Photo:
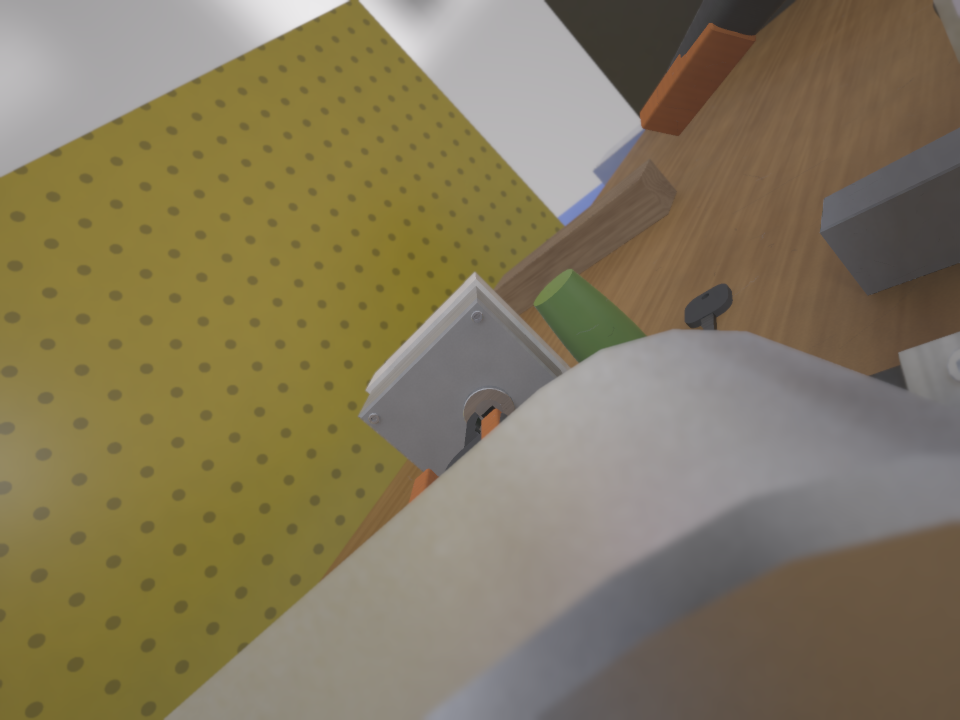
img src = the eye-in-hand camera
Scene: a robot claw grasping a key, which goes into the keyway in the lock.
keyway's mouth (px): (489,412)
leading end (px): (475,415)
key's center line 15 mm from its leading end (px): (474,430)
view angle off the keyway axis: 23°
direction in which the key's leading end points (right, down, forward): [0.02, -0.25, 0.97]
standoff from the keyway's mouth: 25 mm
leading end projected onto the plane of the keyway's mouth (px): (474,392)
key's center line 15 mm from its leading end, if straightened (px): (475,432)
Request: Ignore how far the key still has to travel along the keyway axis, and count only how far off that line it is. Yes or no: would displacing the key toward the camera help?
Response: No
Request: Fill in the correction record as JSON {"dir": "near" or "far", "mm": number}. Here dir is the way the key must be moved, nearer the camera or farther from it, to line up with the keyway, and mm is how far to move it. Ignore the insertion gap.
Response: {"dir": "far", "mm": 10}
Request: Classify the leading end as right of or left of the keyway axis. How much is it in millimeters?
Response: 6 mm left
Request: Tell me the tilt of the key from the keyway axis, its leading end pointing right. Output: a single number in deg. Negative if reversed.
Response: 2
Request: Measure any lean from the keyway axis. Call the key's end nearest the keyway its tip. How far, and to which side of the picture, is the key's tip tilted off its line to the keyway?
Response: 2° to the right
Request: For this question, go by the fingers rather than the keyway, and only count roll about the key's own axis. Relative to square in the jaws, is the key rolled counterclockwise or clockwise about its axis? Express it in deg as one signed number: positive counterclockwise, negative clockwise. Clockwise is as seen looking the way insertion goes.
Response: 0
